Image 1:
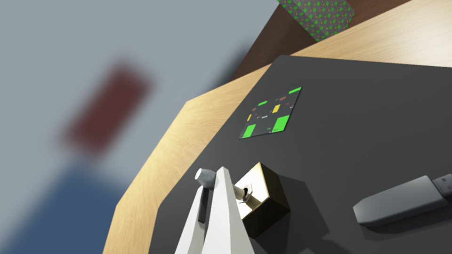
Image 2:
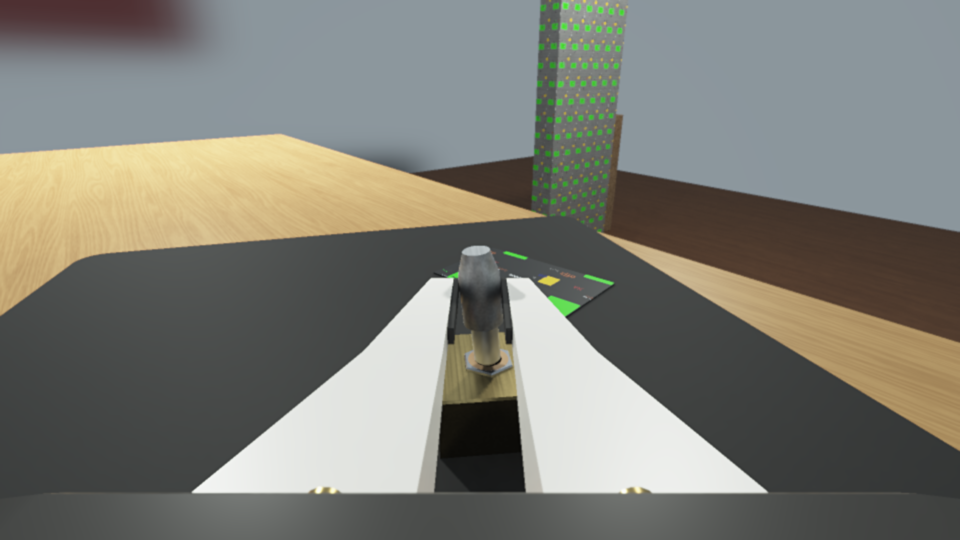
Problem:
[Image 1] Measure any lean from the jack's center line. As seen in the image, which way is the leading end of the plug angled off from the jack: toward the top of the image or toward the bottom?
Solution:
top
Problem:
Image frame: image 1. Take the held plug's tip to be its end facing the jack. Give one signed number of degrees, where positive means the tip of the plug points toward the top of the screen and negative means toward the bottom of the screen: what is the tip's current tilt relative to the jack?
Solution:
4
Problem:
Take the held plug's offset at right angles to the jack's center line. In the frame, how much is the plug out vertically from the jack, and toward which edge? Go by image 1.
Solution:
2.3 mm, toward the bottom edge
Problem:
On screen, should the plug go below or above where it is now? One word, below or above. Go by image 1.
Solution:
above
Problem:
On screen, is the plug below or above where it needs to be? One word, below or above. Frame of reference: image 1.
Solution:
below
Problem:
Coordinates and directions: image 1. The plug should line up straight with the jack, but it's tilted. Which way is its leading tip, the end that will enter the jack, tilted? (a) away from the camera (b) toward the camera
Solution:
b
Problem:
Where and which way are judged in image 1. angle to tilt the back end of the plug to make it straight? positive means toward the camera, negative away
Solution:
+4°
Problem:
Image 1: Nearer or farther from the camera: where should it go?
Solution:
farther
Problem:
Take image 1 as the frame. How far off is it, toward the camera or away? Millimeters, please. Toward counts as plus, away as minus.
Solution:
+2.5 mm
